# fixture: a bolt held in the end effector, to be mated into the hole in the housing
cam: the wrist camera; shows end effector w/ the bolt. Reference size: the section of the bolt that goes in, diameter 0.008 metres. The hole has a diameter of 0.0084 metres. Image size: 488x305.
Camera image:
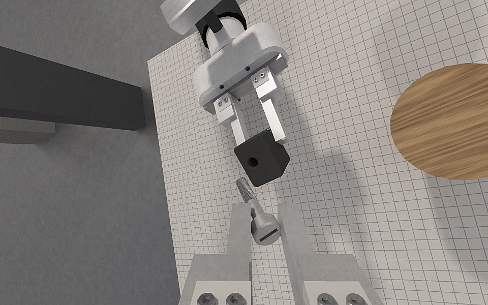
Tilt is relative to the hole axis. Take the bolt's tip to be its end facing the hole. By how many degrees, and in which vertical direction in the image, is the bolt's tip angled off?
9° up
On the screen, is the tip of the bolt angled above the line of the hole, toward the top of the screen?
Yes
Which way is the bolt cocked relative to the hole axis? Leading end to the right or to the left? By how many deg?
left, 34°
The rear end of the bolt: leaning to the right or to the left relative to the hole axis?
right
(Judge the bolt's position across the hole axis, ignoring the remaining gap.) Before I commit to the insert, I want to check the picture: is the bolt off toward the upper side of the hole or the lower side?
It's off toward the lower side in the picture.
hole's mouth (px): [252, 163]
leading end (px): [241, 181]
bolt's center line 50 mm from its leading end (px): [265, 229]
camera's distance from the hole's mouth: 19.4 cm
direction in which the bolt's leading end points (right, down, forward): [-0.27, -0.39, 0.88]
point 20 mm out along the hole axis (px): [245, 170]
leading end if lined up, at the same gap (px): [240, 175]
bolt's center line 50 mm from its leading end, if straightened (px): [209, 216]
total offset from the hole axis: 5 mm
